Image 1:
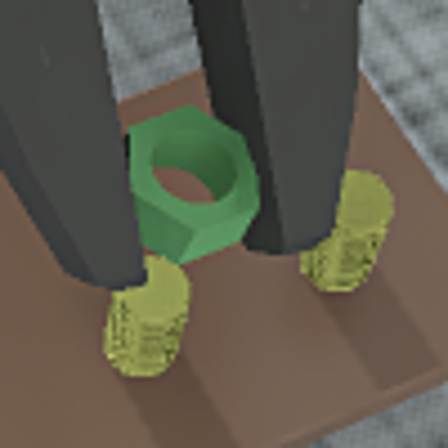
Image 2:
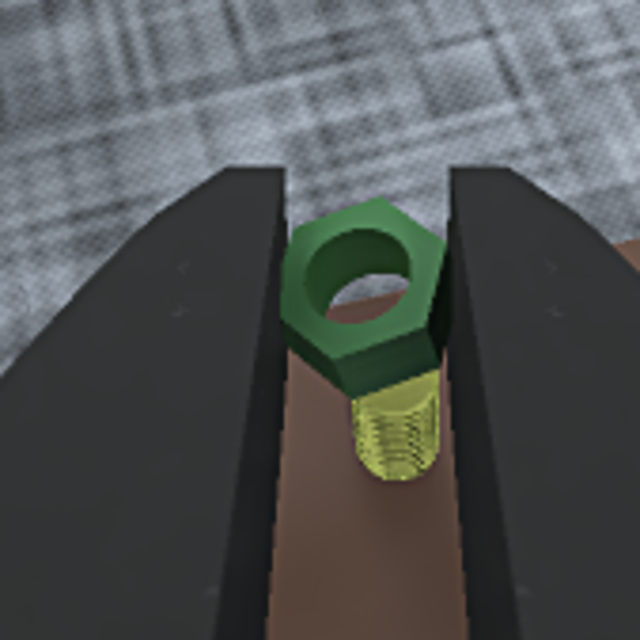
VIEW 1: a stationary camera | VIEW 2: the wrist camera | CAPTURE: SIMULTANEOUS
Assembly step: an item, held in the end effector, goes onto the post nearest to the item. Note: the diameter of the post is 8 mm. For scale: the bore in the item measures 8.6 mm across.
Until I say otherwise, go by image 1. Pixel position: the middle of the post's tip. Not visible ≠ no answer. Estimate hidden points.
[153, 287]
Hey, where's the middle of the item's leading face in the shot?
[173, 203]
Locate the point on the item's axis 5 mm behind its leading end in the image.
[188, 176]
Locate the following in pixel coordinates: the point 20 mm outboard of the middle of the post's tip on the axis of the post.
[176, 189]
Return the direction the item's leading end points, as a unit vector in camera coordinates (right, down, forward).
[-0.15, 0.50, 0.85]
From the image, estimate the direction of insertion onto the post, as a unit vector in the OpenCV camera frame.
[0.03, 0.48, 0.88]
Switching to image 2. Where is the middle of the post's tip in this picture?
[394, 374]
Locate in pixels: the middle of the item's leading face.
[375, 319]
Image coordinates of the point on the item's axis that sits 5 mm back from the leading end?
[362, 287]
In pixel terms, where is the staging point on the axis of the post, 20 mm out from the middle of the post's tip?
[387, 250]
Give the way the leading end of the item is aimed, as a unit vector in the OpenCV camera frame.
[0.22, 0.63, 0.74]
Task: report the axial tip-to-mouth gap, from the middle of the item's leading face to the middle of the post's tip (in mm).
13.1 mm
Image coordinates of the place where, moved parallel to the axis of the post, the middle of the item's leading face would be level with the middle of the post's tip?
[380, 397]
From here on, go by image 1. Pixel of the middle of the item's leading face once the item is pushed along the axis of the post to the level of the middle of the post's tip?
[158, 267]
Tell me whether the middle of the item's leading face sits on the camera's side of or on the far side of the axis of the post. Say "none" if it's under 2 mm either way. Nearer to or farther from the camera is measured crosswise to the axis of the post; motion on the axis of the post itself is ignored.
far side
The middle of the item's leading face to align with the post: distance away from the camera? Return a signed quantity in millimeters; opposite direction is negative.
-2.5
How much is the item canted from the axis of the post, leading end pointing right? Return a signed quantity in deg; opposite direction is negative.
-9
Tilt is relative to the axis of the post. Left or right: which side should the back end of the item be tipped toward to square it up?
Left
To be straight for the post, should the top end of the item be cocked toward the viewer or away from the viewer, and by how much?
Toward the viewer, 4°
